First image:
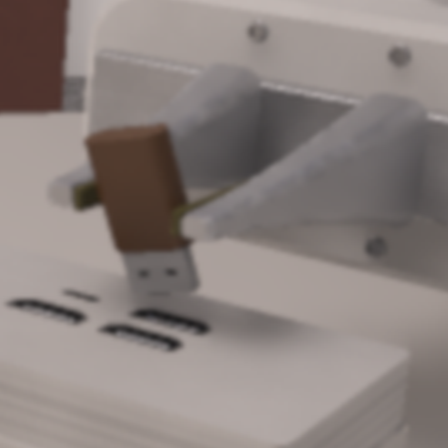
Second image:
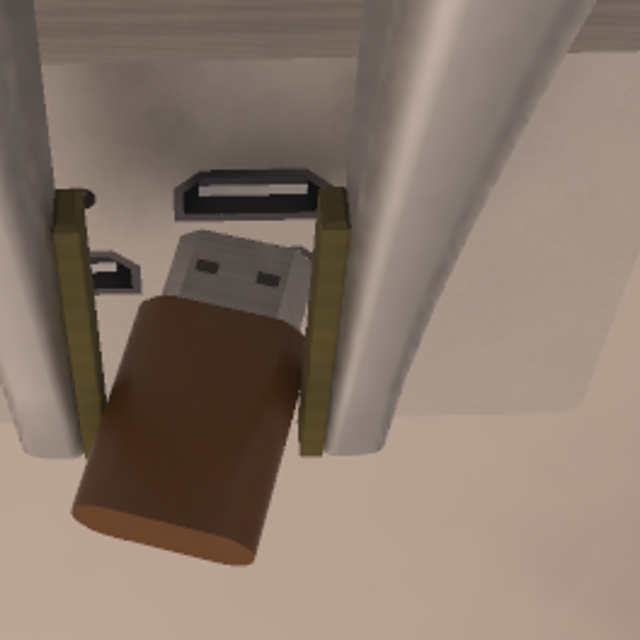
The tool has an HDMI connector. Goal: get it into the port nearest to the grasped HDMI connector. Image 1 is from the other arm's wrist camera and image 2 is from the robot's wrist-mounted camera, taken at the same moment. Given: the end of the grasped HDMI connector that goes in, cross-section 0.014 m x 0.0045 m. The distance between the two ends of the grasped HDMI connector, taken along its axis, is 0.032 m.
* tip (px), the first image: (168, 288)
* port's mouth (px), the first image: (172, 320)
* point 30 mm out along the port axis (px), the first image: (185, 169)
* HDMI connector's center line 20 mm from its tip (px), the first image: (141, 191)
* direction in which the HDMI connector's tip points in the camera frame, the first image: [0.27, 0.92, 0.28]
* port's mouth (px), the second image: (253, 195)
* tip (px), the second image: (248, 250)
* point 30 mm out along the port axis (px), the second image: (264, 430)
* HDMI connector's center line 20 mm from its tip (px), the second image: (196, 423)
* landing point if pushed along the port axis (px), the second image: (246, 203)
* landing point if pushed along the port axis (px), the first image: (166, 321)
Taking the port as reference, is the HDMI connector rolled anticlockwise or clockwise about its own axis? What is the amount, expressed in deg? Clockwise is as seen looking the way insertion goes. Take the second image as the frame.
clockwise, 0.7°
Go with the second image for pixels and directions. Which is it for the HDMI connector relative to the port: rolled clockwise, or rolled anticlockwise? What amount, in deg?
clockwise, 0.7°
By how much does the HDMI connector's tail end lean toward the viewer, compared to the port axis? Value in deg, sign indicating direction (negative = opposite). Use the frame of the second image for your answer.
-10.6
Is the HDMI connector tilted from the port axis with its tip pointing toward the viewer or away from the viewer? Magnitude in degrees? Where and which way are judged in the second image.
toward, 10.6°
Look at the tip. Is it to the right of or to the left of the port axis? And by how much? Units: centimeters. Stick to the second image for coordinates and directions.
left, 0.08 cm
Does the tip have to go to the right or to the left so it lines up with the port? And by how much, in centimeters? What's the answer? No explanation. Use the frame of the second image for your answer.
right, 0.08 cm
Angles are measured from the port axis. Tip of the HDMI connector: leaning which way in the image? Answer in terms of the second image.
Right
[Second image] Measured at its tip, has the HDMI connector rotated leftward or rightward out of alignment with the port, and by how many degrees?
Rightward, 16.4°
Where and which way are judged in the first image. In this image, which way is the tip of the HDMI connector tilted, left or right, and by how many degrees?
Right, 19.3 degrees
